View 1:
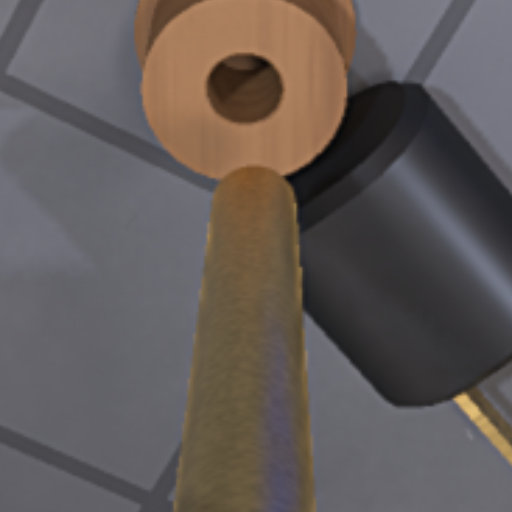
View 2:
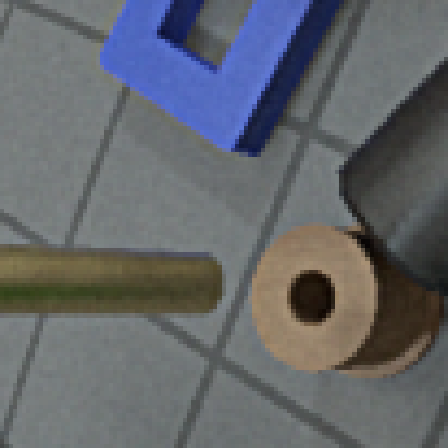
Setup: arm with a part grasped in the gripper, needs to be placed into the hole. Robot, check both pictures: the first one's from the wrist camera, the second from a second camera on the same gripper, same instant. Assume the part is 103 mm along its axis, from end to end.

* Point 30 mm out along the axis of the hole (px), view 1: [242, 207]
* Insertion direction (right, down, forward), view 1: [-0.02, -0.35, 0.94]
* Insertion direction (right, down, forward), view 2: [0.48, 0.01, 0.88]
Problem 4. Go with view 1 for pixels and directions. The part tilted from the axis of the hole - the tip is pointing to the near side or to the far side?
Far side
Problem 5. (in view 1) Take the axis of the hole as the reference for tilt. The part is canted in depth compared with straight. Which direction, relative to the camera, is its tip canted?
Away from the camera
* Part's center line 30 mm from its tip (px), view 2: [3, 278]
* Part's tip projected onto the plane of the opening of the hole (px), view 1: [253, 96]
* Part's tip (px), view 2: [203, 283]
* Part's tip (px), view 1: [253, 206]
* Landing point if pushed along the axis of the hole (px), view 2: [315, 290]
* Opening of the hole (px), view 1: [244, 89]
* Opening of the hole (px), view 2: [311, 297]
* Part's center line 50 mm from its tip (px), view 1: [248, 397]
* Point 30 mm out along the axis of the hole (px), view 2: [189, 291]
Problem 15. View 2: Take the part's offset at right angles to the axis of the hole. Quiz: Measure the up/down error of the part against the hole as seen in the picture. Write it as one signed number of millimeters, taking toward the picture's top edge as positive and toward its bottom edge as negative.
+1 mm
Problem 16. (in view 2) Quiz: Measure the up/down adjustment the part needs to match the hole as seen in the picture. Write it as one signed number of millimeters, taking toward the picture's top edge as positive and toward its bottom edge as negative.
-1 mm
